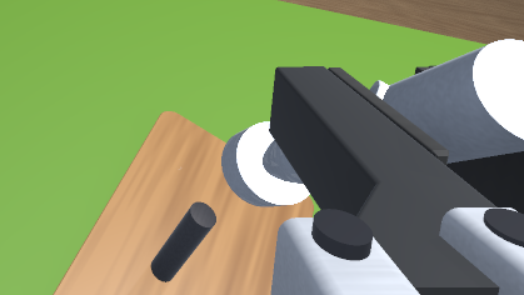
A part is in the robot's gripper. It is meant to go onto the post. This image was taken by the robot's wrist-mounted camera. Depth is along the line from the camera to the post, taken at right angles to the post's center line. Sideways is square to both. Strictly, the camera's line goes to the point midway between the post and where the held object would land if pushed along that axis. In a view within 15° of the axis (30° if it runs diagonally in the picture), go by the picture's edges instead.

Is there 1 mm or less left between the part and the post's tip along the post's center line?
no
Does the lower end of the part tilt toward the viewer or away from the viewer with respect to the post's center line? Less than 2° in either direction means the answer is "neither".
away
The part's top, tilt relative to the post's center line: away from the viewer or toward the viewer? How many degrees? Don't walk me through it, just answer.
toward, 29°
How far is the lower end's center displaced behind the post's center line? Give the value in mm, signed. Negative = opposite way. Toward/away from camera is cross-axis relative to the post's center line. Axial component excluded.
-3.9
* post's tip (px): (203, 214)
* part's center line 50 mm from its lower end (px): (368, 136)
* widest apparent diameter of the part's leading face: 83 px
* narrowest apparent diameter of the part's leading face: 68 px
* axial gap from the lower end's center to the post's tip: 31.6 mm
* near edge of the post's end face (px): (196, 222)
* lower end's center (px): (258, 167)
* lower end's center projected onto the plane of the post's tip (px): (207, 232)
